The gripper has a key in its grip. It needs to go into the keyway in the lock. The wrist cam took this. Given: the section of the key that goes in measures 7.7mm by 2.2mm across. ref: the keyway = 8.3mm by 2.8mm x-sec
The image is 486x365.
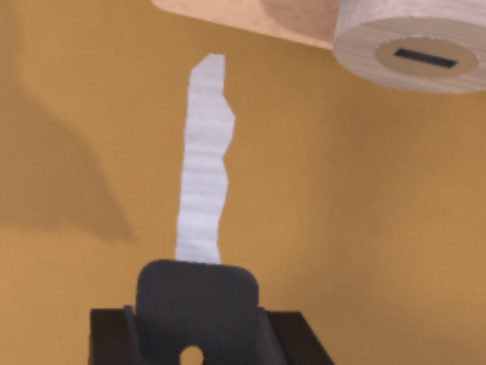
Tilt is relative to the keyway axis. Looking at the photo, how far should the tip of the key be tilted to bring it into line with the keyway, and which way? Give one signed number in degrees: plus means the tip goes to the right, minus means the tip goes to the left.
7°
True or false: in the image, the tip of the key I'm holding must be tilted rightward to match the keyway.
True
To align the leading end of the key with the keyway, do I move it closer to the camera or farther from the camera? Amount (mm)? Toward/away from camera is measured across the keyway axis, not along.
closer, 9 mm
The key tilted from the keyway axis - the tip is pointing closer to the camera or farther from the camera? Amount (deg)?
closer, 9 degrees
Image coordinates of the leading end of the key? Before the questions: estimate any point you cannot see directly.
[215, 56]
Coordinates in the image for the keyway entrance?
[425, 58]
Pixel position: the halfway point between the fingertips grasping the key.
[191, 335]
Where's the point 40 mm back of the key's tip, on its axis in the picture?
[195, 309]
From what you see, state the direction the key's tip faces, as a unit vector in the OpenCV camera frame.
[0.10, -0.99, 0.10]
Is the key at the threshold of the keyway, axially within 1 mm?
yes
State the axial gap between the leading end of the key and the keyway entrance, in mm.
0 mm
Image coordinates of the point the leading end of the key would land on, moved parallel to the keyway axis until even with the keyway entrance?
[216, 53]
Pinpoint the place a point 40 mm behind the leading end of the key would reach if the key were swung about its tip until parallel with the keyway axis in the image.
[161, 301]
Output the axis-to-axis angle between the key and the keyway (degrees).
11 degrees
